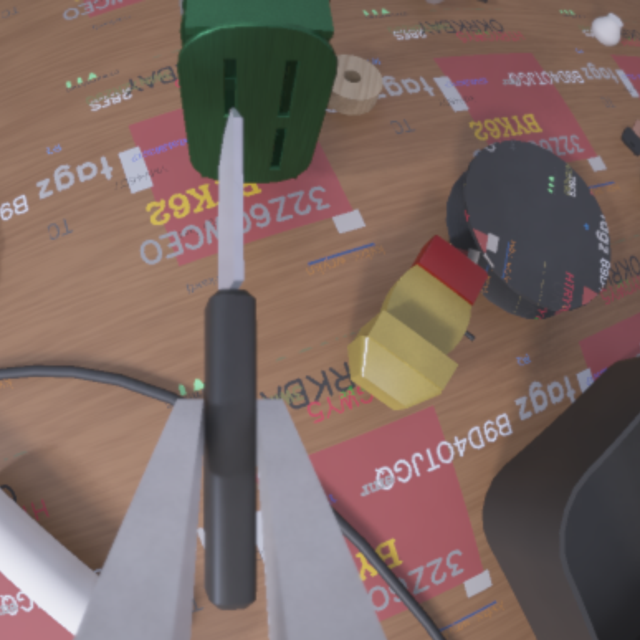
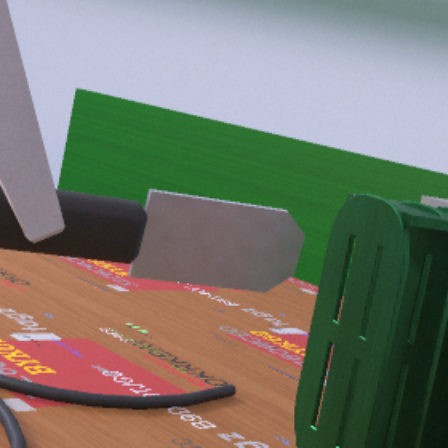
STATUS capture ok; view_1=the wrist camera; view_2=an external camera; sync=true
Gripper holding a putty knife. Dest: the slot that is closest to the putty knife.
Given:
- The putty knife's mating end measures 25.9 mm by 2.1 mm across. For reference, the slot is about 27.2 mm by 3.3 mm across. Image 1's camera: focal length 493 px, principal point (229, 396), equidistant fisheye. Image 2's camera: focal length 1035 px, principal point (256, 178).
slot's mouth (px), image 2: (344, 278)
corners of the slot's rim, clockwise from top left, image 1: (224, 59), (236, 59), (235, 115), (225, 115)
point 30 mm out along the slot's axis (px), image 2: (257, 267)
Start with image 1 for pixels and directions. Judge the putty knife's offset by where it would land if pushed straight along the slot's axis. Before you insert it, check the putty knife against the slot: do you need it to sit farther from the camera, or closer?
Farther
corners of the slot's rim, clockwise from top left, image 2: (350, 234), (355, 236), (337, 322), (332, 319)
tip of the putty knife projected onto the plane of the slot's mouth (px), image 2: (347, 261)
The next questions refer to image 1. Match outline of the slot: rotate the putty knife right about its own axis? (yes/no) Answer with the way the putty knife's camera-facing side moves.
no
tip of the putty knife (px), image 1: (229, 122)
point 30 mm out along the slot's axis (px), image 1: (230, 171)
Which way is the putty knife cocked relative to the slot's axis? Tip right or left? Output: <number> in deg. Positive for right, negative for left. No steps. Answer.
0.0
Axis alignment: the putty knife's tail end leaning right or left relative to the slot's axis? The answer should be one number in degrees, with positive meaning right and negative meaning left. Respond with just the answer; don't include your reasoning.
0.0
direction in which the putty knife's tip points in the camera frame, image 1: [0.00, -1.00, 0.08]
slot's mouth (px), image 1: (230, 89)
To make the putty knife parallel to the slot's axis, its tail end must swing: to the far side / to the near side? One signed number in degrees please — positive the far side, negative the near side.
0.0
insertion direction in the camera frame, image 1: [0.00, -1.00, 0.08]
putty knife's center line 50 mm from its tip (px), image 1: (229, 293)
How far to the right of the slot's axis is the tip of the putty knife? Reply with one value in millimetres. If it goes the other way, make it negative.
0
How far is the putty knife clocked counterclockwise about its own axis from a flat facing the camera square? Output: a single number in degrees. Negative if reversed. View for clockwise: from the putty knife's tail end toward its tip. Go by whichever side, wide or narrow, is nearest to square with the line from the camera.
-8.9
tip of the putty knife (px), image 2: (299, 254)
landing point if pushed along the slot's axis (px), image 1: (229, 77)
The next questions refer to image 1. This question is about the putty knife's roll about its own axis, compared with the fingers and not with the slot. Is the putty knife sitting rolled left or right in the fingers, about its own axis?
right
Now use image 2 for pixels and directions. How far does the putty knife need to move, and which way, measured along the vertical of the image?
6 mm toward the bottom
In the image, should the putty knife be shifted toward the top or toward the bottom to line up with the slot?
Toward the bottom
